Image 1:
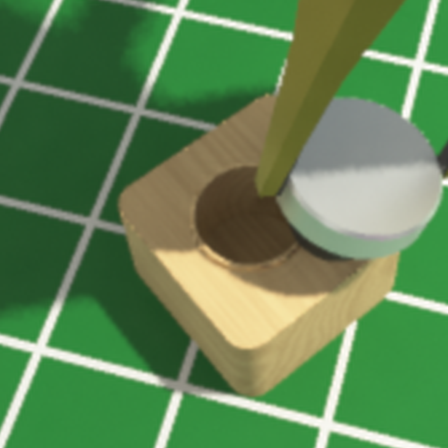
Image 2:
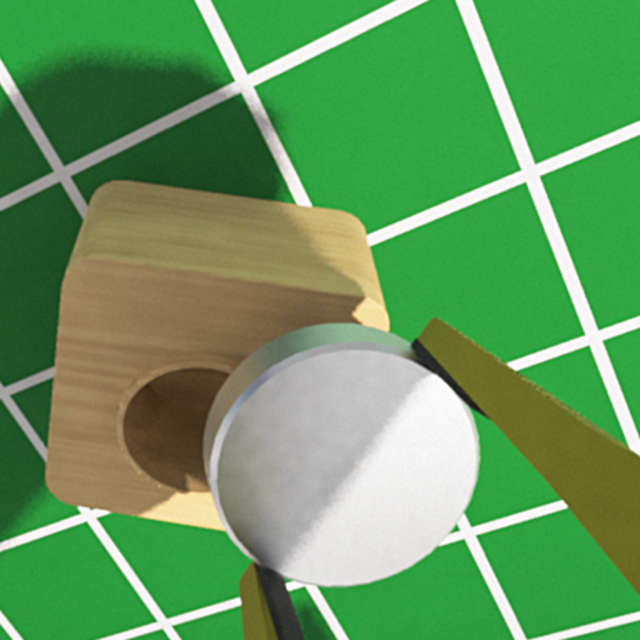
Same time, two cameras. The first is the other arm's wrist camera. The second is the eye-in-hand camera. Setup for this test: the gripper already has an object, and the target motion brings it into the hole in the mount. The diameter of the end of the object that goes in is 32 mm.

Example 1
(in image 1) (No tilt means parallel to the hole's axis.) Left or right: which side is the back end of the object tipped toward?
Right
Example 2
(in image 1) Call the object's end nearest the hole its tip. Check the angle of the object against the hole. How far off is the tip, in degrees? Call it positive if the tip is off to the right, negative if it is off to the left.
-15°
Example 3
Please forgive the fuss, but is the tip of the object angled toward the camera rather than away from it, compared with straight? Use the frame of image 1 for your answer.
Yes
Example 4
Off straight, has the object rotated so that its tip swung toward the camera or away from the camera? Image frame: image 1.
Toward the camera
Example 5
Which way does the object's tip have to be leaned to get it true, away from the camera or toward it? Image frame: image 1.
Away
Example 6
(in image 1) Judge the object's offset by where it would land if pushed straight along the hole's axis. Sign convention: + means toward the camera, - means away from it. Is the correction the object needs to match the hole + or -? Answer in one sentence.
The correction is -.
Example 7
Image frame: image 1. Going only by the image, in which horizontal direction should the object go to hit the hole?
Leftward
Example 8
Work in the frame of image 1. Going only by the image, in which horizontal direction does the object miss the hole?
Rightward
